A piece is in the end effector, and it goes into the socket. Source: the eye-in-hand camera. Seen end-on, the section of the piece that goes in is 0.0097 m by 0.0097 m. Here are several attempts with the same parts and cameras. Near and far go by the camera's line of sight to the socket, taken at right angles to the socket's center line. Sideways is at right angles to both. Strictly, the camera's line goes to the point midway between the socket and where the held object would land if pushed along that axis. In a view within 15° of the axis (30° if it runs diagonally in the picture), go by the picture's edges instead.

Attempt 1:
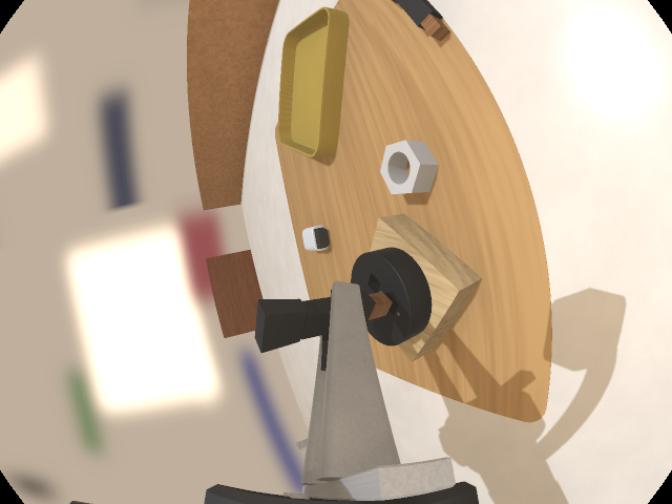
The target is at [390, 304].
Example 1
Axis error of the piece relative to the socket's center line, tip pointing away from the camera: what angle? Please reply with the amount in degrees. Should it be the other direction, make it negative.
10
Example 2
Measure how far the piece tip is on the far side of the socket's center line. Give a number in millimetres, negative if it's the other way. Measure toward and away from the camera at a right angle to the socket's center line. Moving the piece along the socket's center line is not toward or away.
0.8
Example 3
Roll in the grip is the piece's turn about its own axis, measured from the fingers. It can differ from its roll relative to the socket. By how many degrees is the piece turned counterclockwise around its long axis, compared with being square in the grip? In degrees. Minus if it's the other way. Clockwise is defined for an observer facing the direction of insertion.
5
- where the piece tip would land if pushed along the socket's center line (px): [388, 301]
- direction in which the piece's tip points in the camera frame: [0.83, -0.03, 0.56]

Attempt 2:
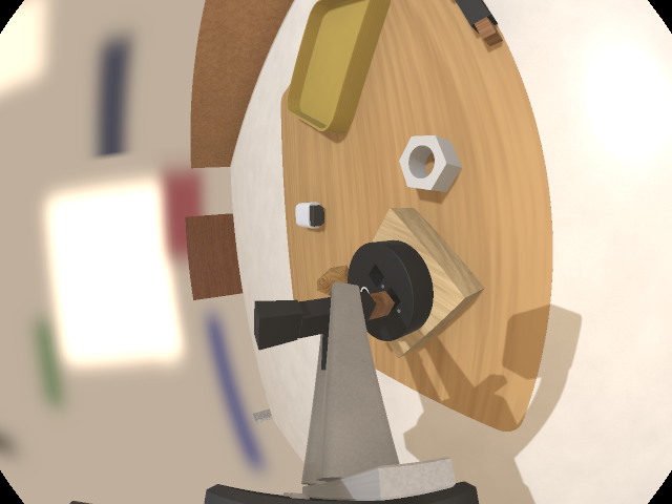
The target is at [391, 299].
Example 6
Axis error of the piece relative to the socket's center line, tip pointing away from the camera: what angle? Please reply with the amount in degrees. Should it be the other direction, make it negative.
-1
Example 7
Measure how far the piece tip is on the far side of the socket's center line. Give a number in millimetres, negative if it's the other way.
1.8
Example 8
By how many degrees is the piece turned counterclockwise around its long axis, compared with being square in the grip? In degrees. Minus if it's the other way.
0
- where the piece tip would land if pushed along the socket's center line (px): [390, 302]
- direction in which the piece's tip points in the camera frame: [0.88, -0.06, 0.47]

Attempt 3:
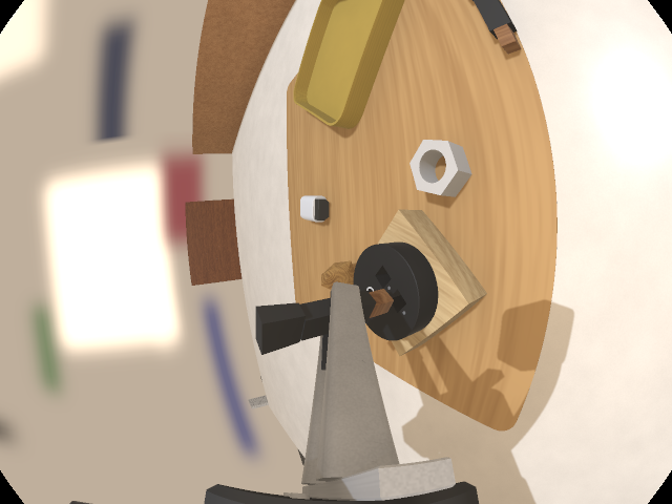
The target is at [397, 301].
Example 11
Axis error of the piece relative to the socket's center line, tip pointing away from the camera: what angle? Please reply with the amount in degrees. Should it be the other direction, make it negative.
0
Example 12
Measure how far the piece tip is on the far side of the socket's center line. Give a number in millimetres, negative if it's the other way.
1.3
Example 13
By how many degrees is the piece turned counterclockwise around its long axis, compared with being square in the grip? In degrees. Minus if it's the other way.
0
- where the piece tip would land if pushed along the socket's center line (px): [394, 297]
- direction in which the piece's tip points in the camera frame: [0.86, -0.10, 0.51]

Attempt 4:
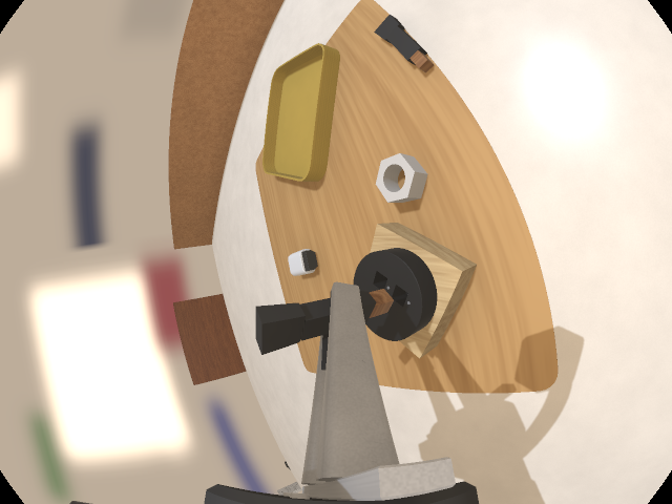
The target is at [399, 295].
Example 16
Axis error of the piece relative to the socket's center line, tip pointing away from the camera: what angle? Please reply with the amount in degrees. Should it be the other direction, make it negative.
-5
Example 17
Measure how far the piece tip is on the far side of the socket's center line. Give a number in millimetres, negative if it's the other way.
-2.7
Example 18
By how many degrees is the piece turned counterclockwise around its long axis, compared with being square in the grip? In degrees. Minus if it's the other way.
0
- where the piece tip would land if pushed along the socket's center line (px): [402, 294]
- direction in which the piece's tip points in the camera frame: [0.86, -0.10, 0.51]

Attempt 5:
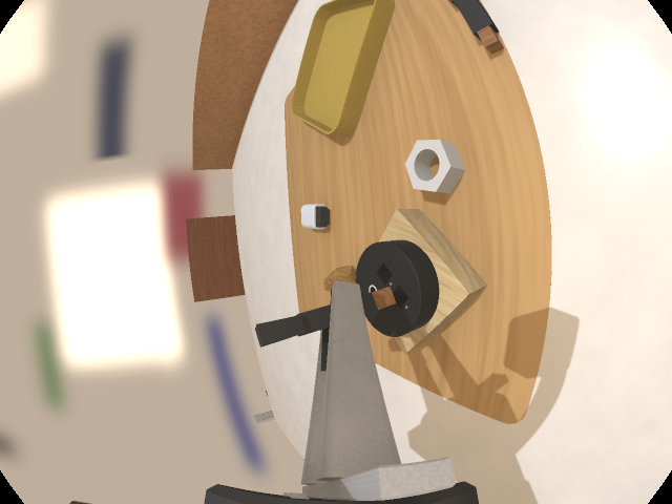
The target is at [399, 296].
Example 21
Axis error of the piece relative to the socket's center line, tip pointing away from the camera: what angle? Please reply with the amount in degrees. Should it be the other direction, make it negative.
-6
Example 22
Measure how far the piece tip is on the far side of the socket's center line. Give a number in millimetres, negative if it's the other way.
-2.5
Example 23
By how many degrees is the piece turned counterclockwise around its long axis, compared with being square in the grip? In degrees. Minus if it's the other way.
-31
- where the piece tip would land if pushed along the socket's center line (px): [401, 292]
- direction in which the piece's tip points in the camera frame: [0.89, -0.19, 0.43]

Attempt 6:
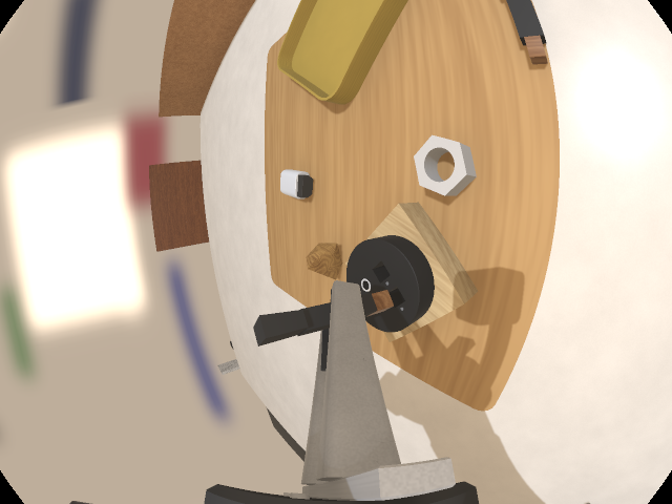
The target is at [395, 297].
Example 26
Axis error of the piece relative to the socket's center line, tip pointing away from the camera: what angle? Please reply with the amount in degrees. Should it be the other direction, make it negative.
-5
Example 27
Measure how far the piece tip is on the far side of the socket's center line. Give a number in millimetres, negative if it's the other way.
-1.3
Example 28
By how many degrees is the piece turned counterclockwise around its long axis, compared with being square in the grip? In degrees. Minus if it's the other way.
-26
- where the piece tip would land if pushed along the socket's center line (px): [396, 295]
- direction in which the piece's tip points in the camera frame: [0.86, -0.10, 0.51]

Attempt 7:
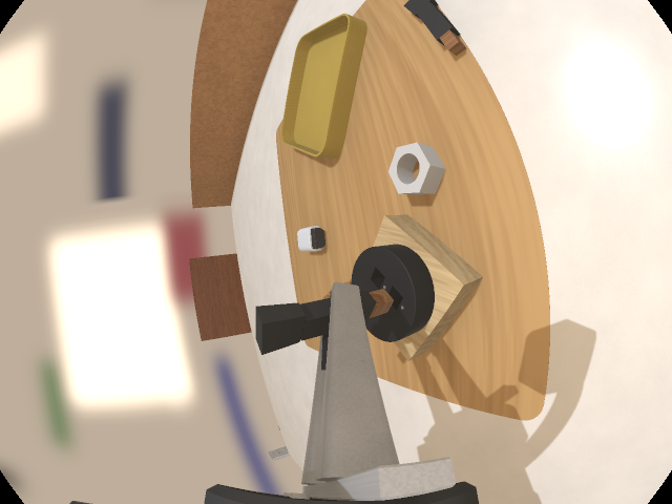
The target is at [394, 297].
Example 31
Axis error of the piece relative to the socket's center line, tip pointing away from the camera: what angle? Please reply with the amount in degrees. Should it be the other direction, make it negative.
0
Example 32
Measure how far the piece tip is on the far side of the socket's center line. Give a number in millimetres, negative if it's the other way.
0.0
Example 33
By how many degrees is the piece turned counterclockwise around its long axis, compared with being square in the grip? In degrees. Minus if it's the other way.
0
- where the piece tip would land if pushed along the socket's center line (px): [394, 297]
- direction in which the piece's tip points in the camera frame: [0.86, -0.10, 0.51]

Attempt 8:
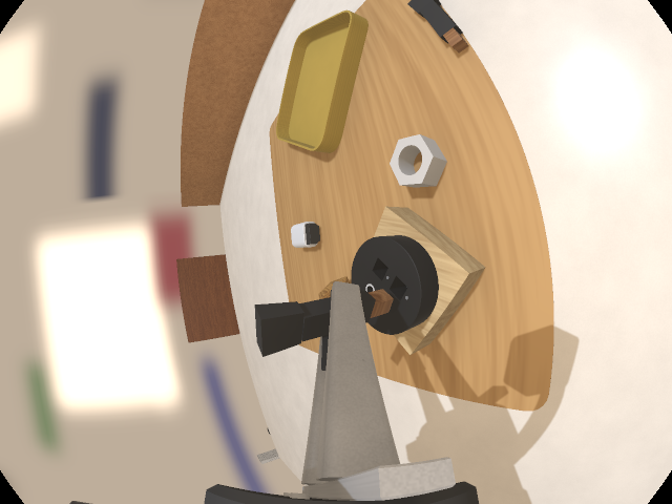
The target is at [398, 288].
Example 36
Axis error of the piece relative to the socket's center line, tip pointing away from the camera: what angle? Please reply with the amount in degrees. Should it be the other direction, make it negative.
-3
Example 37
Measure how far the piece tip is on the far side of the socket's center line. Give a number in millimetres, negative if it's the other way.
5.0
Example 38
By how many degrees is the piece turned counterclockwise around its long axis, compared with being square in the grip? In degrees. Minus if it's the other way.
8
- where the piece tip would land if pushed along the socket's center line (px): [394, 297]
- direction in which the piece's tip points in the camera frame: [0.86, -0.10, 0.51]
